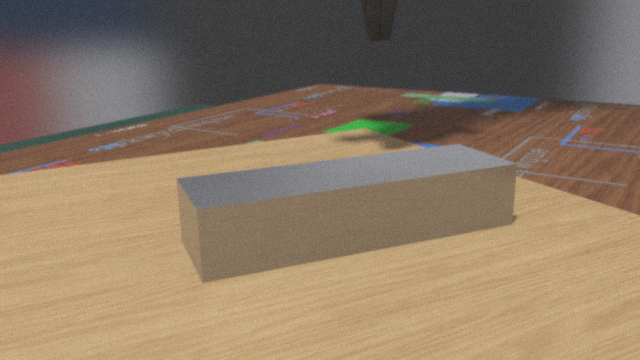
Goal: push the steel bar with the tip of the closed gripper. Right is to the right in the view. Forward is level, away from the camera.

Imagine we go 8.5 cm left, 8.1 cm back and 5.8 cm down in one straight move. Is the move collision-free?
Yes.
